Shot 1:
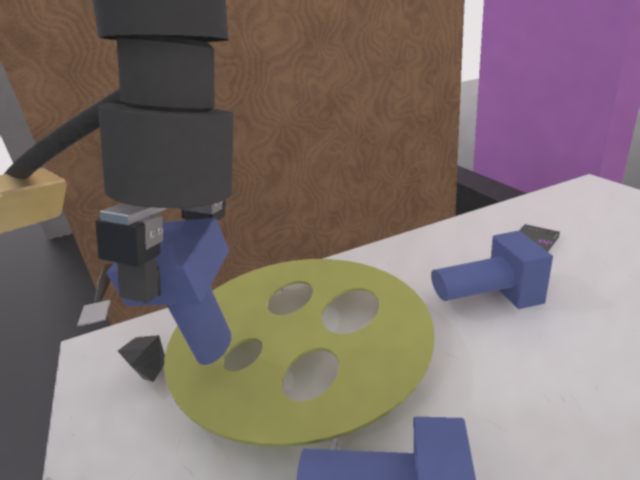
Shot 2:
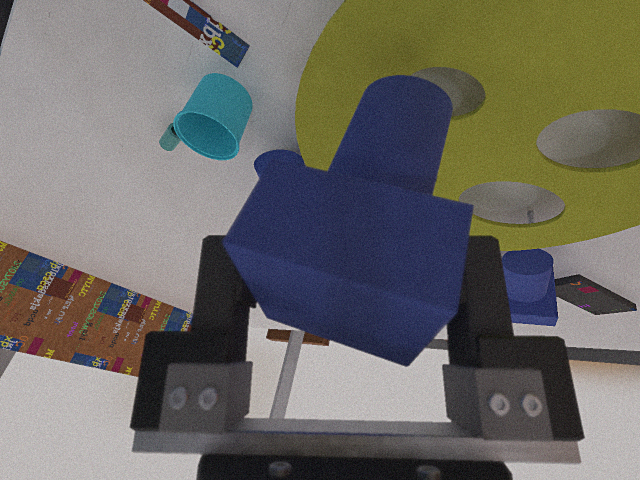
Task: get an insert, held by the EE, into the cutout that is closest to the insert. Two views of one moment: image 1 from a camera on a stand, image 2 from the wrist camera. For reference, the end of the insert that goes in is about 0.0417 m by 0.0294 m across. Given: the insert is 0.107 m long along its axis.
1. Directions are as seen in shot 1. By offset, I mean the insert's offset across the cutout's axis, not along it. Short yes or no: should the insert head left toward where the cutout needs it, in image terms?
No
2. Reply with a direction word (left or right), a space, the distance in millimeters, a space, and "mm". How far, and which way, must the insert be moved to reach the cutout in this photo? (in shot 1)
right 21.6 mm
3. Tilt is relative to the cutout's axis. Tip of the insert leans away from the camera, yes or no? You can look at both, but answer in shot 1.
Yes
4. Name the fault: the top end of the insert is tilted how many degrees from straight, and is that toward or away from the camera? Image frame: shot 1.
4 degrees toward the camera
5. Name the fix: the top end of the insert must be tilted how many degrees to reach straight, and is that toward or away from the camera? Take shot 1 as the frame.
4 degrees away from the camera
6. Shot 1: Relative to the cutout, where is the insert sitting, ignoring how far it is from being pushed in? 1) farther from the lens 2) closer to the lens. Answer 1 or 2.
2
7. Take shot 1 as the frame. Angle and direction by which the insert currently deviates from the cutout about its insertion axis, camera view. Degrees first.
14° counterclockwise
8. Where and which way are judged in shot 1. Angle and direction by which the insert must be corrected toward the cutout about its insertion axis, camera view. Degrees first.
14° clockwise
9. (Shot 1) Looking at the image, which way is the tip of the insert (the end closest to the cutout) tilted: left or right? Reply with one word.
right
